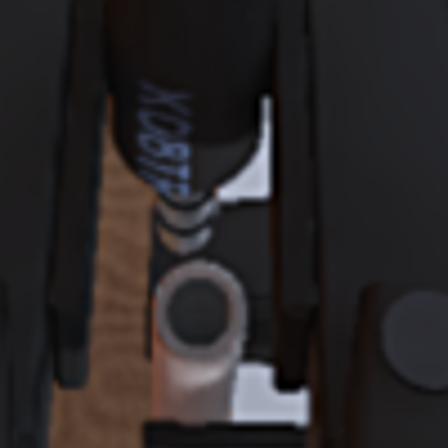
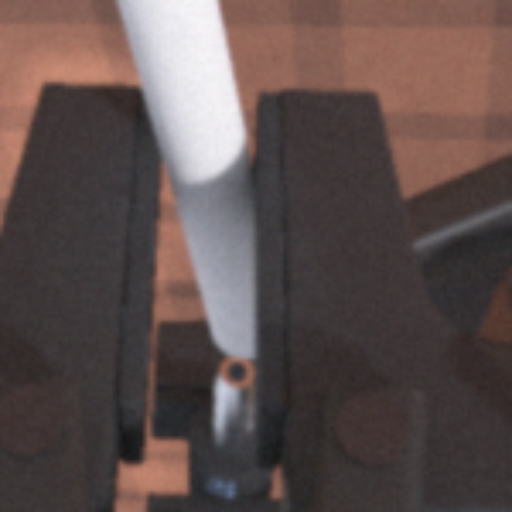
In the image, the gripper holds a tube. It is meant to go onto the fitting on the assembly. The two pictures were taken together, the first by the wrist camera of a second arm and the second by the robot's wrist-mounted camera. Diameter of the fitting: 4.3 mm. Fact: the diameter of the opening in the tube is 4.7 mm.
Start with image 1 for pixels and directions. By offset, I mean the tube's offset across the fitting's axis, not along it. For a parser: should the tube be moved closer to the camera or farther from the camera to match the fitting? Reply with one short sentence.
It should be moved farther from the camera.
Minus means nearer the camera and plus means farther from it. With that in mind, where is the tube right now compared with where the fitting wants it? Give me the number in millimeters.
-0.7 mm
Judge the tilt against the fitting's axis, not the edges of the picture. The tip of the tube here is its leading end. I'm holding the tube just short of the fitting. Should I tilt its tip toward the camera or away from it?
Away from the camera.
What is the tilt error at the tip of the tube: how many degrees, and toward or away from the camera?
10° toward the camera
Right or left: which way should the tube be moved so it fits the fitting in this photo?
left
